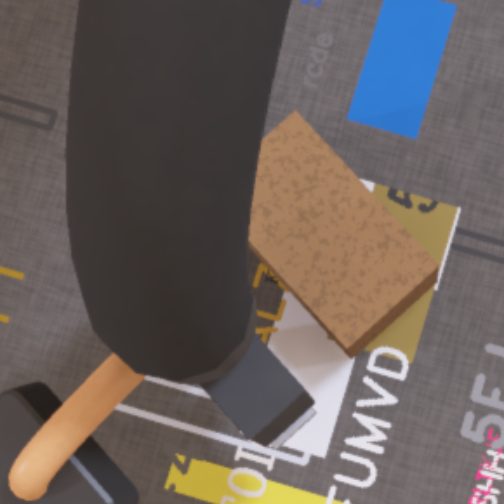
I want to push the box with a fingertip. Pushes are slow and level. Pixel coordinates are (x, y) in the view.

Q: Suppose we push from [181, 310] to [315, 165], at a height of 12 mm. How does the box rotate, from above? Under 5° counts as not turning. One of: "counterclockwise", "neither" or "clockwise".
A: clockwise
